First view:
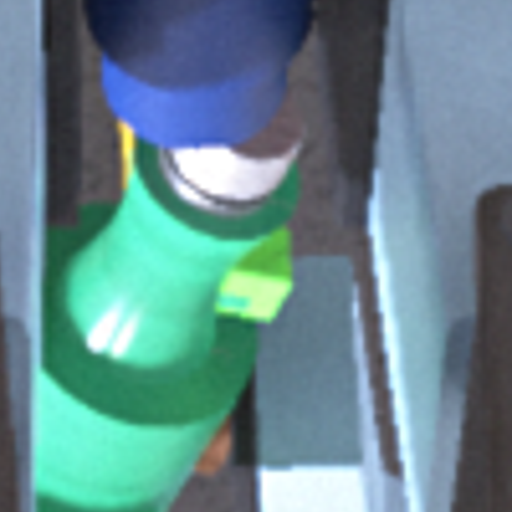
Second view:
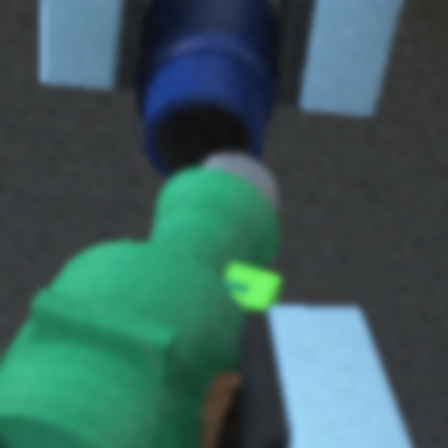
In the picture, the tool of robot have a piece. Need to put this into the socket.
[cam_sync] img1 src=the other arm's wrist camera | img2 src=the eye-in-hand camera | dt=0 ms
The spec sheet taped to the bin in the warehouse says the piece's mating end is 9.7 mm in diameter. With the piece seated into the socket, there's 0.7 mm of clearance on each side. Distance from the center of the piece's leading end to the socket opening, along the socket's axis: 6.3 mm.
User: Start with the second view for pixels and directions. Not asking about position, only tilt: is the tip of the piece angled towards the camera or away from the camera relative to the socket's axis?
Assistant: away
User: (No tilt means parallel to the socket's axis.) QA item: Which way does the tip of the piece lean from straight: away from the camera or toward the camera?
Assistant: The tip leans 5.0° away from the camera.
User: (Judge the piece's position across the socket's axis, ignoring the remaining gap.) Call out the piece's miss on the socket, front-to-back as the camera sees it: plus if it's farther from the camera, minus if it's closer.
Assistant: +2 mm
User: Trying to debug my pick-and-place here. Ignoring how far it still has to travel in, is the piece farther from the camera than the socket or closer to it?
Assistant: Farther
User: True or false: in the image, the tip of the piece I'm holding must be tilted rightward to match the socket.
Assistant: False
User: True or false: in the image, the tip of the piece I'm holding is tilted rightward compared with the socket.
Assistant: True
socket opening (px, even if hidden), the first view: x=194, y=74
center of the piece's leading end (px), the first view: x=246, y=111
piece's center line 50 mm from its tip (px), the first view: x=56, y=454
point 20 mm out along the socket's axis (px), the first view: x=186, y=225
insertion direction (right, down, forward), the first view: [0.02, -0.73, -0.69]
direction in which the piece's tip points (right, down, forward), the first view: [0.31, -0.73, -0.60]
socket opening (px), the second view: x=203, y=143
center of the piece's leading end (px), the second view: x=238, y=190
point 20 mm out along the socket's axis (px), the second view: x=195, y=259
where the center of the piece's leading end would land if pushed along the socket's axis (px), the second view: x=239, y=155
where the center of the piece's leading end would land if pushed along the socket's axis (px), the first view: x=250, y=61
